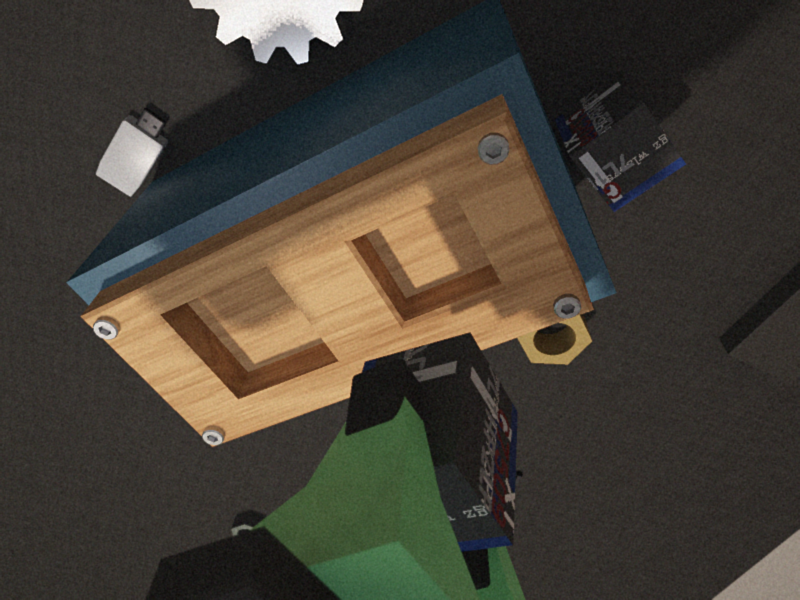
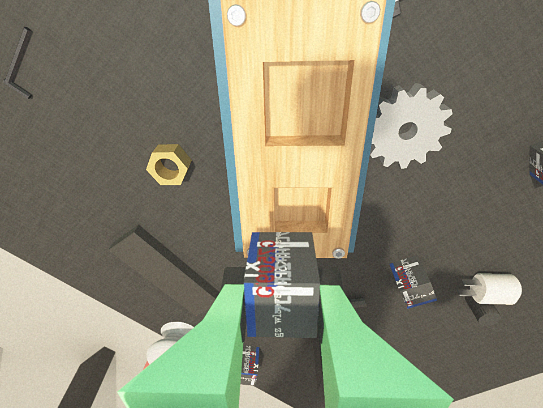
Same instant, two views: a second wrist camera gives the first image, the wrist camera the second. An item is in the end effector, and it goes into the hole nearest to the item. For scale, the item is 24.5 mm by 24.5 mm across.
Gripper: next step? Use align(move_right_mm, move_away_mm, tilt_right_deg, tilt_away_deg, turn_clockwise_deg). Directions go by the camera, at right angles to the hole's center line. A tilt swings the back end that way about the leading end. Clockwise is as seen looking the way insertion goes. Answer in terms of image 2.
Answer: align(10.1, 1.5, 0, 7, 0)
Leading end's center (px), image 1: [441, 386]
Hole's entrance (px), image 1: [427, 265]
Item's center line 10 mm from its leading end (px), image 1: [436, 423]
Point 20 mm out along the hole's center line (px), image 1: [425, 313]
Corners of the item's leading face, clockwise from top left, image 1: [364, 361], [470, 331], [517, 411], [417, 433]
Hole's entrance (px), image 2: [301, 212]
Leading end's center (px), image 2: [281, 256]
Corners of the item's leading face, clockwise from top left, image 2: [251, 231], [312, 232], [309, 279], [254, 279]
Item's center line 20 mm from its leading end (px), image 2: [281, 289]
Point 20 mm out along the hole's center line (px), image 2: [304, 238]
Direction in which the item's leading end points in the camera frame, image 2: [0.04, -0.45, 0.89]
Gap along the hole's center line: 33 mm
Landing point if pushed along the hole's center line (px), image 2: [281, 211]
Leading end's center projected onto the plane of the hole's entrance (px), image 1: [441, 296]
